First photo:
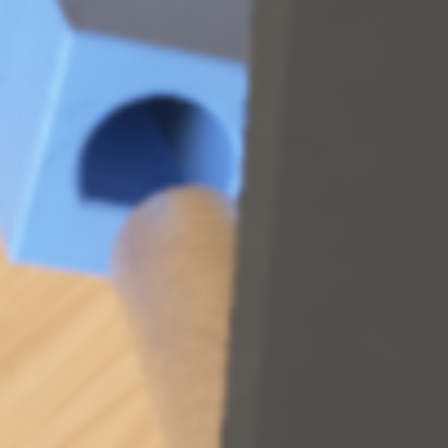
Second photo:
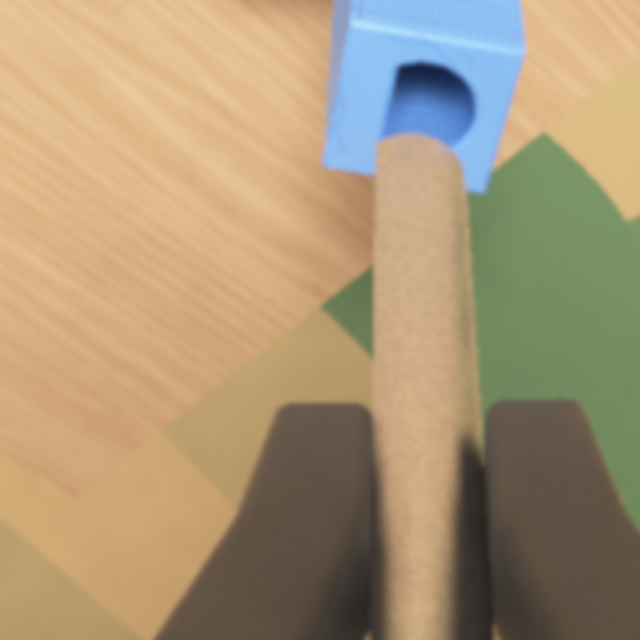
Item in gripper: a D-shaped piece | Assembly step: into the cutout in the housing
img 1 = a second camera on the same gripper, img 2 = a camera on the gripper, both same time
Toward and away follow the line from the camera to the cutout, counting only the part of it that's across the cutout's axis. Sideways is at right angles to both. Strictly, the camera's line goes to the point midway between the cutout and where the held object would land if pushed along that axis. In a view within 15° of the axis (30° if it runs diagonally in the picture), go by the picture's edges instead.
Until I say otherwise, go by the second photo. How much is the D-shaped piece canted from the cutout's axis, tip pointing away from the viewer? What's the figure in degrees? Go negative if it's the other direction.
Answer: 2
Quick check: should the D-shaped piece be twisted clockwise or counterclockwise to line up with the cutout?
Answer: clockwise
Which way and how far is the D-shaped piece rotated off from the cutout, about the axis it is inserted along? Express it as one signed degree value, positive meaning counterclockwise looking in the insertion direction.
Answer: +12°
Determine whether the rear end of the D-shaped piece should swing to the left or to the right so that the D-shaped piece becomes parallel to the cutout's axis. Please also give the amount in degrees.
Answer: 0°
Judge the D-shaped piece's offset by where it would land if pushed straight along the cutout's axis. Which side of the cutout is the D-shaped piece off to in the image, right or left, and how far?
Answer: Left, 1.4 mm
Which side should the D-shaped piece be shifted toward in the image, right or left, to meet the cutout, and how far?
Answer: Right, 1.4 mm
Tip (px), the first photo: (189, 261)
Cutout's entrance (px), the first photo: (159, 171)
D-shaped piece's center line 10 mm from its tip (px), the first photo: (212, 319)
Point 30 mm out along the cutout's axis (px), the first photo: (240, 340)
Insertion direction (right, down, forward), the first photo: [-0.25, -0.52, 0.82]
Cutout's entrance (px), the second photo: (420, 113)
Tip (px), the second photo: (409, 182)
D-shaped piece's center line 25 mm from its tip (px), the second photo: (411, 324)
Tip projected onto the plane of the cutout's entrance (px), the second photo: (409, 110)
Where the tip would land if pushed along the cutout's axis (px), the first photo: (154, 187)
